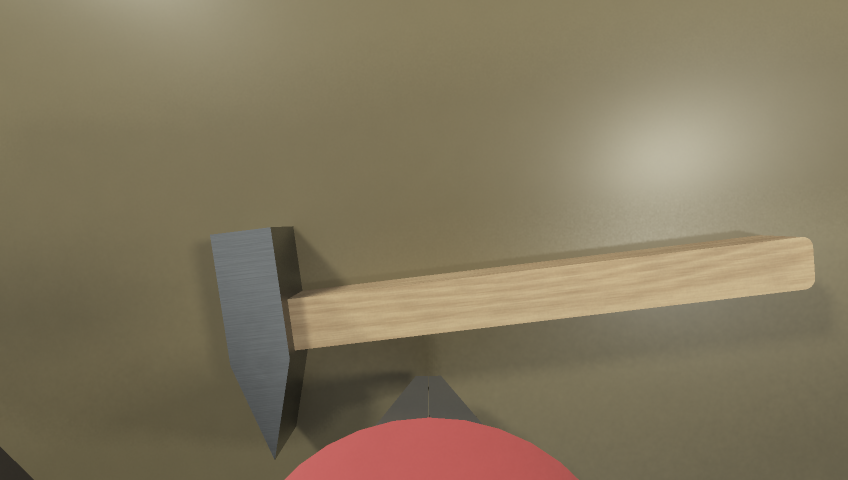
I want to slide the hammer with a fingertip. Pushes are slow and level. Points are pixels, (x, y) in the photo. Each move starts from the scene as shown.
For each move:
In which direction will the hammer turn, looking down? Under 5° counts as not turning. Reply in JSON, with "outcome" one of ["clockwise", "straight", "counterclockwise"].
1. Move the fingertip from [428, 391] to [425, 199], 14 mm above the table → {"outcome": "counterclockwise"}
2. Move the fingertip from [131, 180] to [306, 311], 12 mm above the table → {"outcome": "clockwise"}
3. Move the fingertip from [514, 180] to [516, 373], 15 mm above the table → {"outcome": "clockwise"}
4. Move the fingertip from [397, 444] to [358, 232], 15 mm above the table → {"outcome": "counterclockwise"}
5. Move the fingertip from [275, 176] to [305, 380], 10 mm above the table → {"outcome": "counterclockwise"}
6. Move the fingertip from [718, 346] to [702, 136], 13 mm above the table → {"outcome": "counterclockwise"}
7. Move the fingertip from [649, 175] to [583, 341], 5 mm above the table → {"outcome": "clockwise"}
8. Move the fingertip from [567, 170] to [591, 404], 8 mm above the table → {"outcome": "clockwise"}
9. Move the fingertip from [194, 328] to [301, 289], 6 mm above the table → {"outcome": "clockwise"}
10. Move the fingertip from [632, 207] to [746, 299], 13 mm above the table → {"outcome": "clockwise"}
